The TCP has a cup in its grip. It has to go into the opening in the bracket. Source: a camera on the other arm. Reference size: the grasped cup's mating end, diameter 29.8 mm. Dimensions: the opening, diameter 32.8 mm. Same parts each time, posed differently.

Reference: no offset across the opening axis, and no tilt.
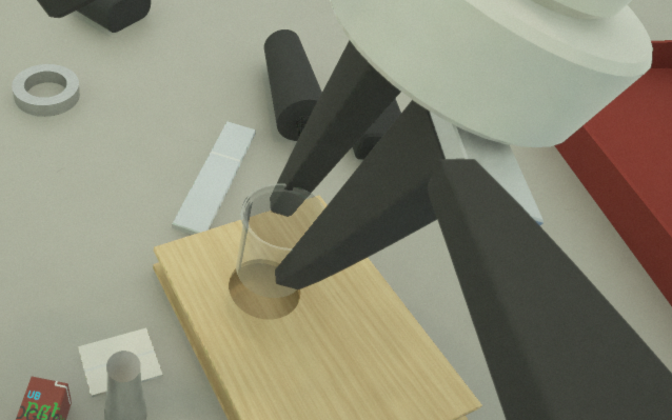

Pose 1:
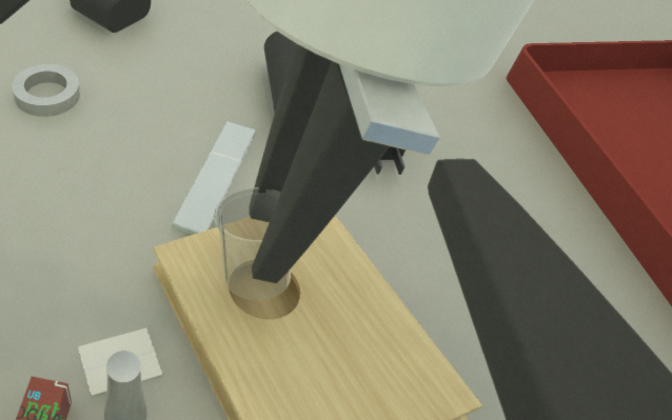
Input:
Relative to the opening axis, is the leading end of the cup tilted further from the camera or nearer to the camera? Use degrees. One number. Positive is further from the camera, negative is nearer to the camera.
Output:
-6.9
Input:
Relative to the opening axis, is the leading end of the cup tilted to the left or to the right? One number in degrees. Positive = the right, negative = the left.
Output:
10.0

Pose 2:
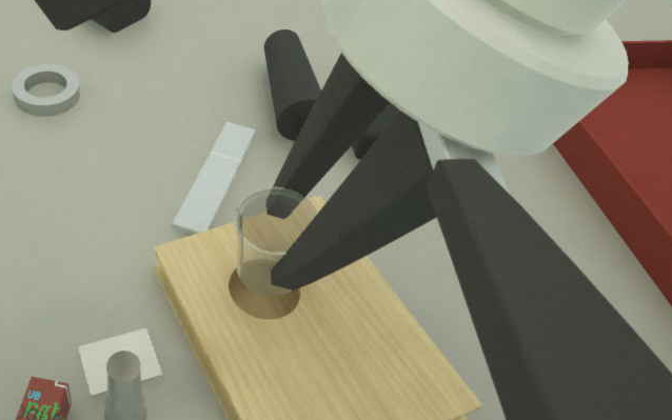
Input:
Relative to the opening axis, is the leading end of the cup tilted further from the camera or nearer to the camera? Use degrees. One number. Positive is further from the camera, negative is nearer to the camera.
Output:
4.7
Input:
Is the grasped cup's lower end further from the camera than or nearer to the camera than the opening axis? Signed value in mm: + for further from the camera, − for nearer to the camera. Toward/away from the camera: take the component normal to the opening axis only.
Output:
6
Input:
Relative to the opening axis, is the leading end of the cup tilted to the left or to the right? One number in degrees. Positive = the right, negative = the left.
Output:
4.3

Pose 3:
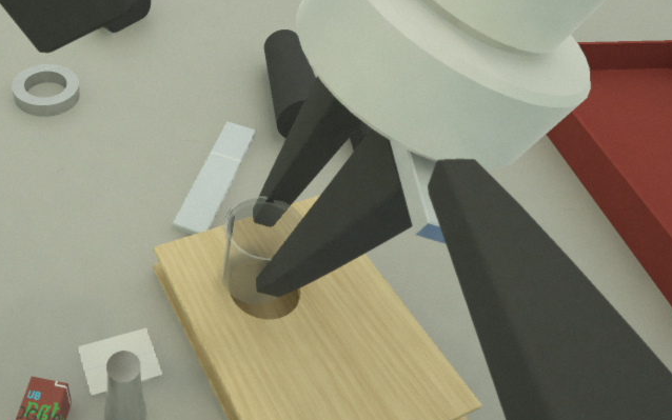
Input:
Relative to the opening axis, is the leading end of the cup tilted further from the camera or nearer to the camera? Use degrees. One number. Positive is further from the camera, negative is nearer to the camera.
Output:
0.0
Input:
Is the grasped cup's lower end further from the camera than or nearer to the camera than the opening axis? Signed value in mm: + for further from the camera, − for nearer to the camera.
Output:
4
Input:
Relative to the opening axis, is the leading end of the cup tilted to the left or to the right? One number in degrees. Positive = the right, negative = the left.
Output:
0.0

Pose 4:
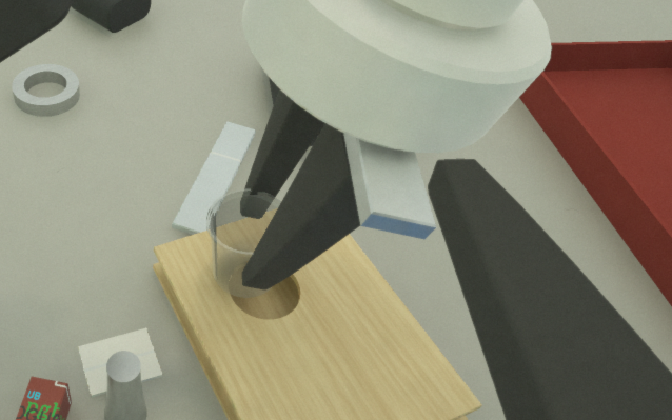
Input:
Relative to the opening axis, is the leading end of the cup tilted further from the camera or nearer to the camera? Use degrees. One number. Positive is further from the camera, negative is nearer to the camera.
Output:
2.6
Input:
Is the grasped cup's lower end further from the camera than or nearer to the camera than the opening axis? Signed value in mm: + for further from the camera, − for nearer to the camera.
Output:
4
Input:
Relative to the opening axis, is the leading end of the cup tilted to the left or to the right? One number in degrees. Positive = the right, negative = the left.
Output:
5.3
